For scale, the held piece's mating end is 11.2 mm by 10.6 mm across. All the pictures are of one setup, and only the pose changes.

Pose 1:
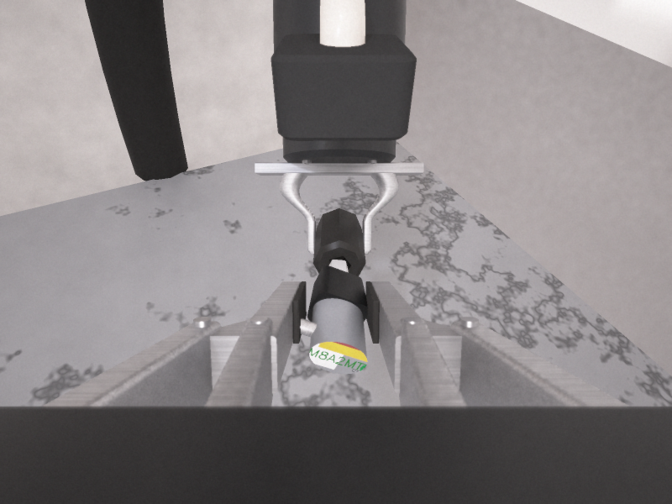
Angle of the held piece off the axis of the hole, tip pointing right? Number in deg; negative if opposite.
0
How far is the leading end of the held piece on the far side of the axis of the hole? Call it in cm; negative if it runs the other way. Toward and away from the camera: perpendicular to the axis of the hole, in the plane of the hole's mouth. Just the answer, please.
-0.15
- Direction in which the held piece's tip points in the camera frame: [0.00, -0.53, 0.85]

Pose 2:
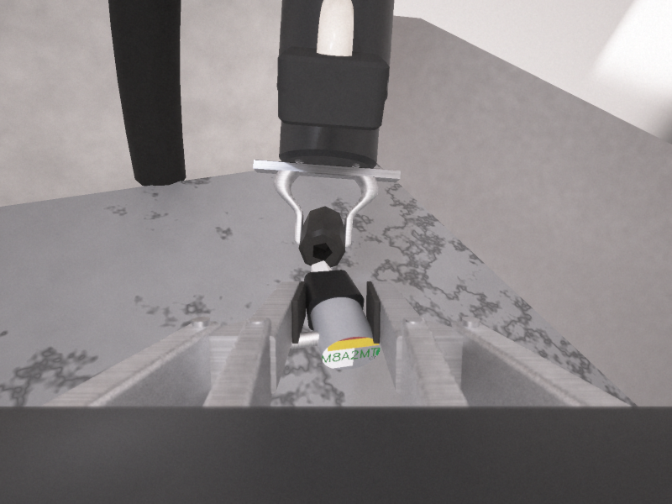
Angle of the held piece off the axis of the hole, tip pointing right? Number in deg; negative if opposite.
-14
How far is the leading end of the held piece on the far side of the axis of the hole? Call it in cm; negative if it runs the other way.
-0.47
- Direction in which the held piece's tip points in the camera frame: [-0.23, -0.48, 0.84]

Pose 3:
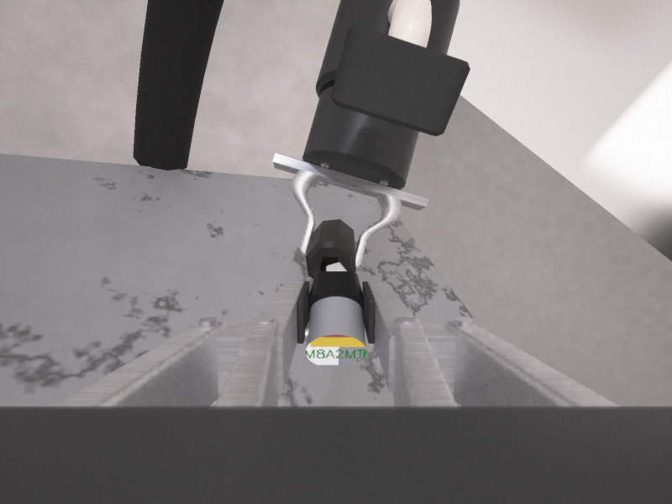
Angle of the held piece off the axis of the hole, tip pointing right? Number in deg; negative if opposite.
-2
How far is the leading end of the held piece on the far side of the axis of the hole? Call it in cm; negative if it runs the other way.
0.04
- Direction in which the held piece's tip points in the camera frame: [0.00, -0.46, 0.89]

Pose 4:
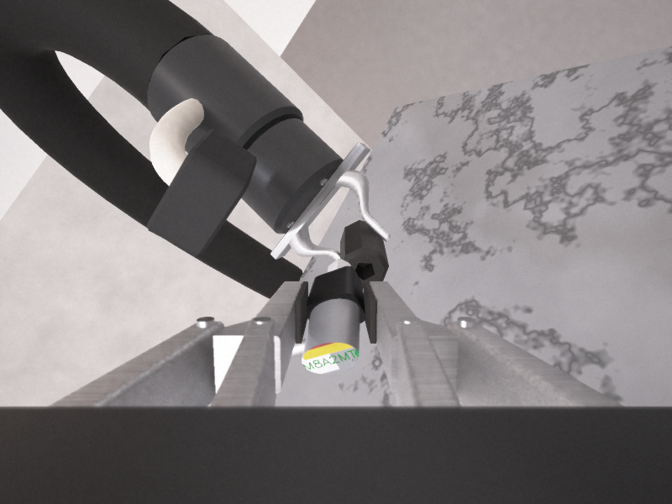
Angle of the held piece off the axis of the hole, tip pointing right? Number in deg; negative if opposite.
4
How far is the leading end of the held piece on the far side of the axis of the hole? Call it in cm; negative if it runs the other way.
-1.21
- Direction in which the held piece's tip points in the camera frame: [0.07, -0.54, 0.84]

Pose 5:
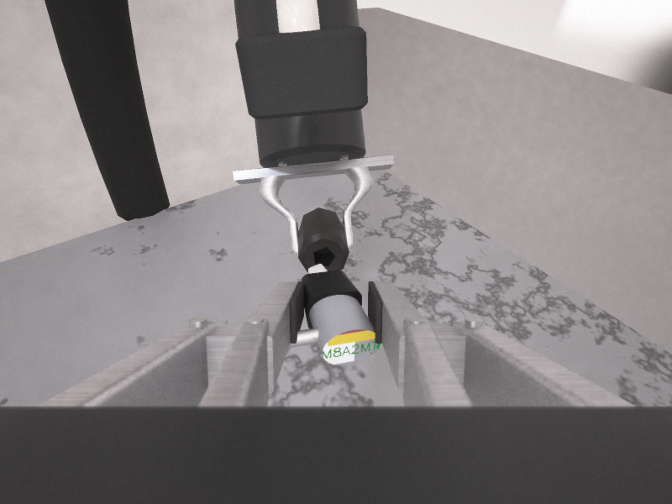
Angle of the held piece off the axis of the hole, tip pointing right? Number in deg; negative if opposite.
-11
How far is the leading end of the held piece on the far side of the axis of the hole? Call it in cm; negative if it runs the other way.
0.30
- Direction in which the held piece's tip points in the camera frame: [-0.26, -0.42, 0.87]
